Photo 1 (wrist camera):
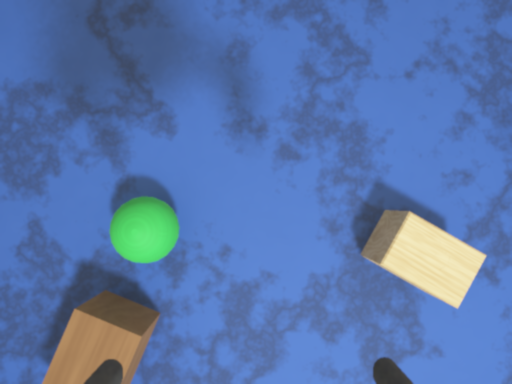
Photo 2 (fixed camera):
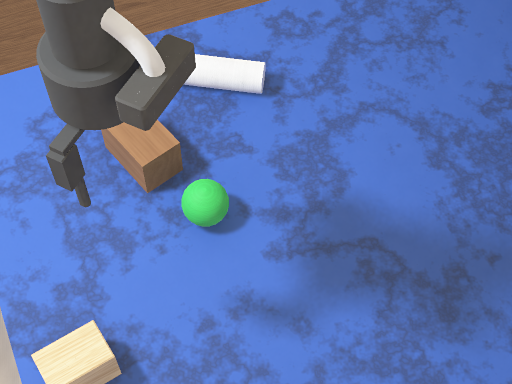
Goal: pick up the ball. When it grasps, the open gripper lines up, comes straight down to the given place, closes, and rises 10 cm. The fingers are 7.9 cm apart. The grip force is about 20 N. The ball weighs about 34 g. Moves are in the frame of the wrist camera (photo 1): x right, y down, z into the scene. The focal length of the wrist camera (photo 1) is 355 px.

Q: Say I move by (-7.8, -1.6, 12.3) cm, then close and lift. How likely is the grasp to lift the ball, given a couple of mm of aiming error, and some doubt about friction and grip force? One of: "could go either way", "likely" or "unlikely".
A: unlikely
